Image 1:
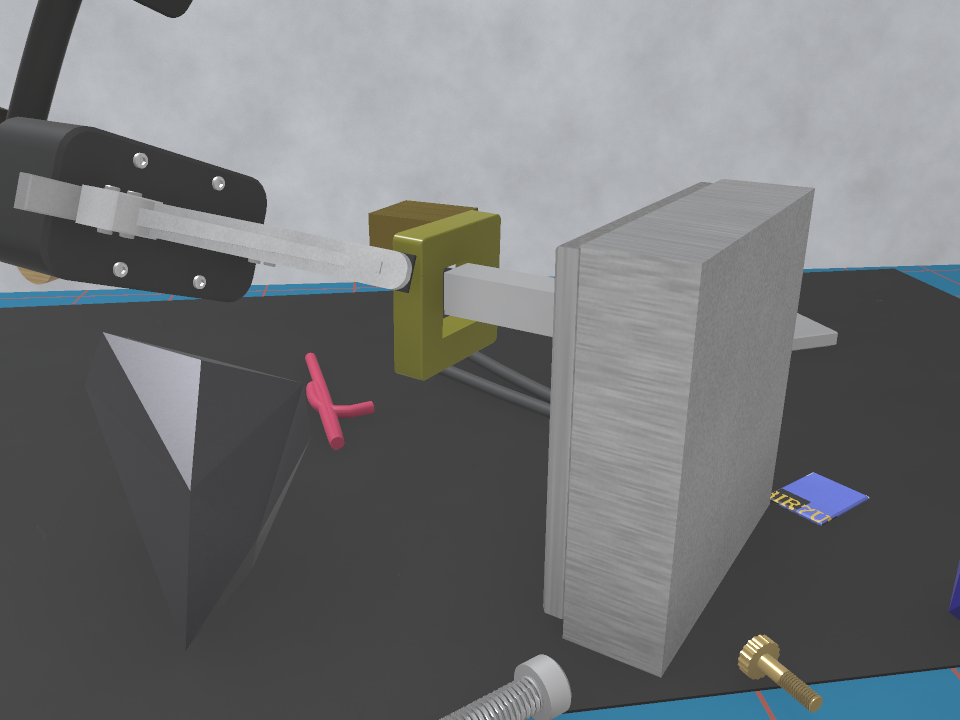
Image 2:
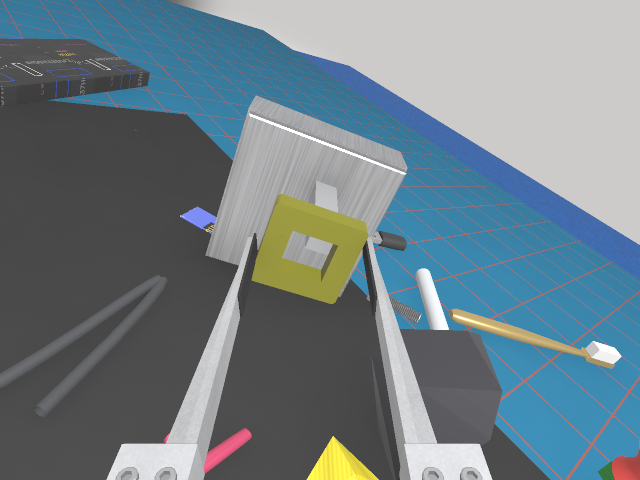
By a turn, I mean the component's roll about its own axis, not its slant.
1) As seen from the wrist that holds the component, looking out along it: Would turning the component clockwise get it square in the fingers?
No

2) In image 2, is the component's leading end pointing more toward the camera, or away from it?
Away

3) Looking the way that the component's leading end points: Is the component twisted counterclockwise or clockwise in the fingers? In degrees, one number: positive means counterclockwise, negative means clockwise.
-21
